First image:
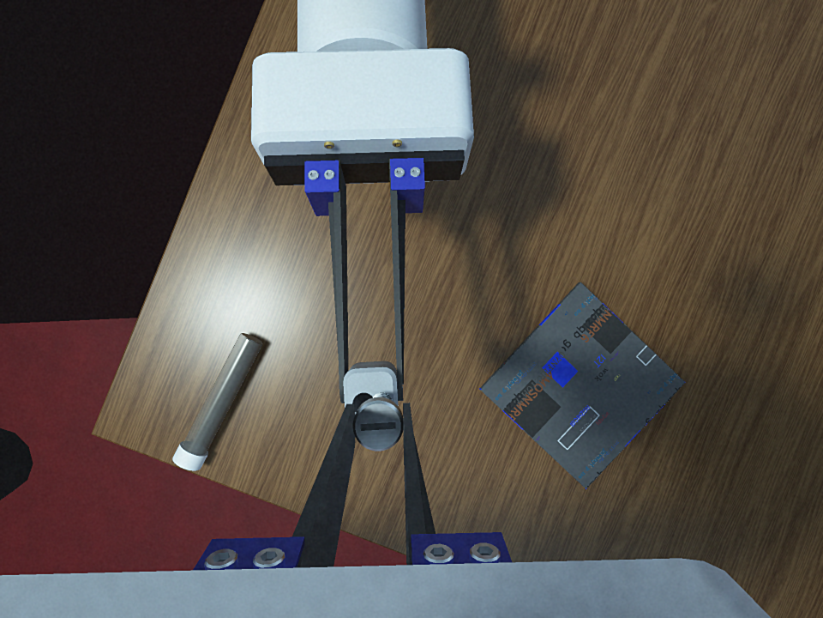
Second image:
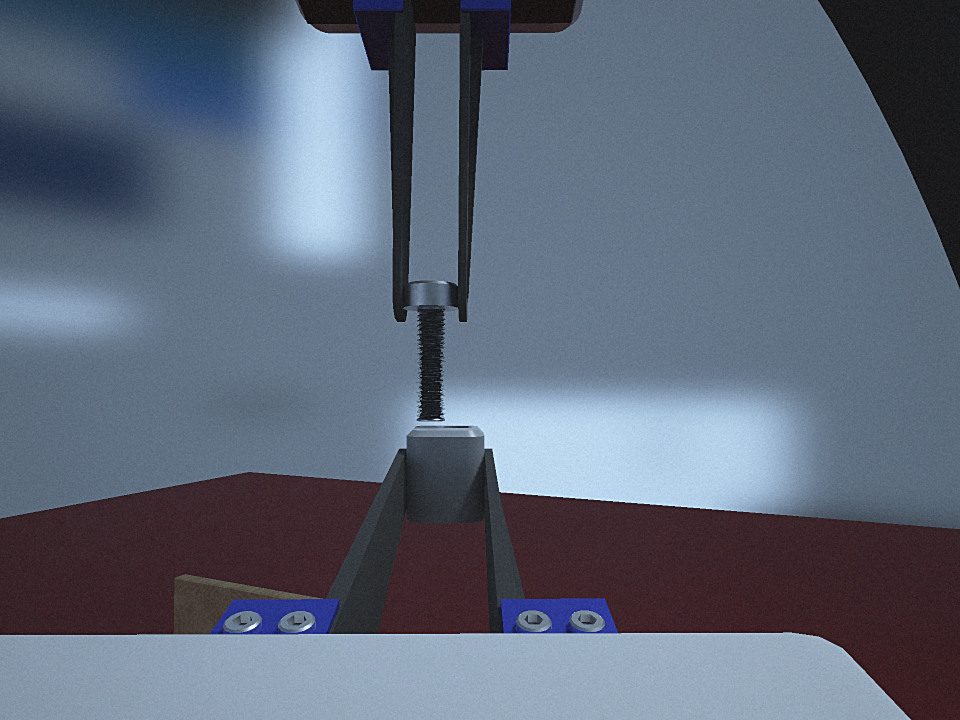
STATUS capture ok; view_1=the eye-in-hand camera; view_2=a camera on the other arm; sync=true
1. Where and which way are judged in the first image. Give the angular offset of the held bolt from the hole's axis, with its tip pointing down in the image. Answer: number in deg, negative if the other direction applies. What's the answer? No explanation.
0
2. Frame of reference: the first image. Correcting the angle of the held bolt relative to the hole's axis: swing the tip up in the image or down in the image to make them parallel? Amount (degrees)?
0 degrees
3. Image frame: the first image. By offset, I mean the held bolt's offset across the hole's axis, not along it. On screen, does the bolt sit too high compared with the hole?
Yes
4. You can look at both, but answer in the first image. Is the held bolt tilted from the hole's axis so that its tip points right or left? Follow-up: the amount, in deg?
0 degrees
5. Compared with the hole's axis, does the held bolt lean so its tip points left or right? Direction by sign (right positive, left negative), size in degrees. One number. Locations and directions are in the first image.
0
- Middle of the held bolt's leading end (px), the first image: (382, 402)
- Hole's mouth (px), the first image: (363, 403)
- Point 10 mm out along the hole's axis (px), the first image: (362, 408)
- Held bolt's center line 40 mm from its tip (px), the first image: (378, 422)
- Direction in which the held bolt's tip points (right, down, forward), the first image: [-0.03, -0.02, 1.00]
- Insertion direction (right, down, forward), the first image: [-0.03, -0.02, 1.00]
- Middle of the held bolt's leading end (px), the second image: (430, 420)
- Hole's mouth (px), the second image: (456, 426)
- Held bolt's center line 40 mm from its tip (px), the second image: (431, 302)
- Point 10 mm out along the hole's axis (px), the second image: (456, 397)
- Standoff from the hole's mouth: 2.1 mm
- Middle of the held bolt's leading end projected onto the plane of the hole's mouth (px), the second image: (430, 427)
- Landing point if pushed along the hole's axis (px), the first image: (382, 401)
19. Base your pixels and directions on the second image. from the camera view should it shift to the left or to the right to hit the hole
to the right
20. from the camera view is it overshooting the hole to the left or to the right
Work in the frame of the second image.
to the left
